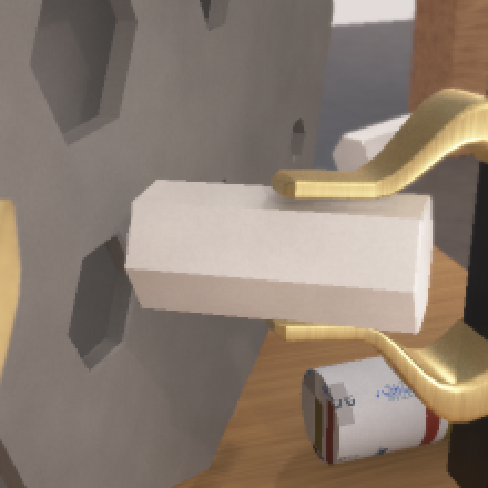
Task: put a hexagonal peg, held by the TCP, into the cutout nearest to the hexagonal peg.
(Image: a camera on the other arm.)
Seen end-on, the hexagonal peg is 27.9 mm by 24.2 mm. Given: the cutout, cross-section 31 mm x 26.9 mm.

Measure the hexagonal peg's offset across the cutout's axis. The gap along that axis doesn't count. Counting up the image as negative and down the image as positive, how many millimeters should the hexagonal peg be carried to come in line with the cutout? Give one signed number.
+14 mm
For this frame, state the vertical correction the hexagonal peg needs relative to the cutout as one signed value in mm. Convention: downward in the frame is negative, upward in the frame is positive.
-14 mm
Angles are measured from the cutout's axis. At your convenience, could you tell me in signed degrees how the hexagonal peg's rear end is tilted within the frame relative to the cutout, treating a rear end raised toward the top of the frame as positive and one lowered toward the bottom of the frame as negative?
+4°
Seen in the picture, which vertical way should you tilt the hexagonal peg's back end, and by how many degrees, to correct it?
Down, 4°
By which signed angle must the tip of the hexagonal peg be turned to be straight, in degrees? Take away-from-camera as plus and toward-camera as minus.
+5°
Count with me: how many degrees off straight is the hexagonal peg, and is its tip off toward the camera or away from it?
5 degrees, toward the camera.
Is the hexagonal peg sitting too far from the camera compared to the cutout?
No
